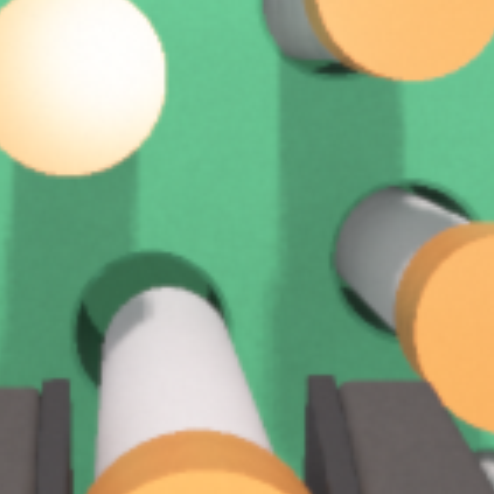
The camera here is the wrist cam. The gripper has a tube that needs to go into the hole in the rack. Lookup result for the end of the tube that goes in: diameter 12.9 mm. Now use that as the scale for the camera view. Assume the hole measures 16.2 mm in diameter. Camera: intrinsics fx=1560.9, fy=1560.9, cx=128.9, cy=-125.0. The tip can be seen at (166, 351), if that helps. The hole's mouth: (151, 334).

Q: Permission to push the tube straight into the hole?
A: Not yet. Shift the tube 1.4 mm to the left. Then slide it straight in.
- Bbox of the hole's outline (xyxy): [76, 257, 226, 412]
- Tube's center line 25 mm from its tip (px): (175, 406)
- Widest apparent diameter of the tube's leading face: 118 px
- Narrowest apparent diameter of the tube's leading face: 113 px
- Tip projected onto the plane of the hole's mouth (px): (164, 339)
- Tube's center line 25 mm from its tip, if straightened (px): (176, 407)
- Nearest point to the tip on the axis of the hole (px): (153, 346)
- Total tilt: 0 deg
